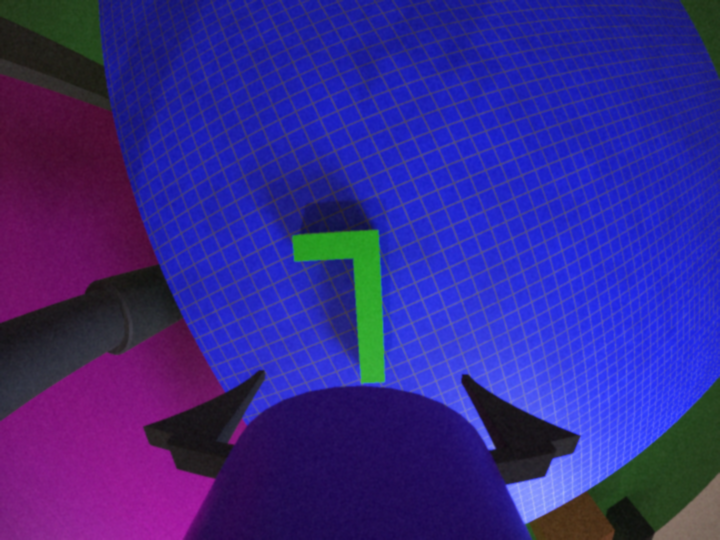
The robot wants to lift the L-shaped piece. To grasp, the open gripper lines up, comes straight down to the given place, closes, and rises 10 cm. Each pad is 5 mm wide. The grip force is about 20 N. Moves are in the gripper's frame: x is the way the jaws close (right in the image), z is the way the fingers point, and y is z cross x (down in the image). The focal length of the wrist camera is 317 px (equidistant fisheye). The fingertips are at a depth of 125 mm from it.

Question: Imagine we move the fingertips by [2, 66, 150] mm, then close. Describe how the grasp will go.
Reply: It's held firmly, and lifts cleanly.
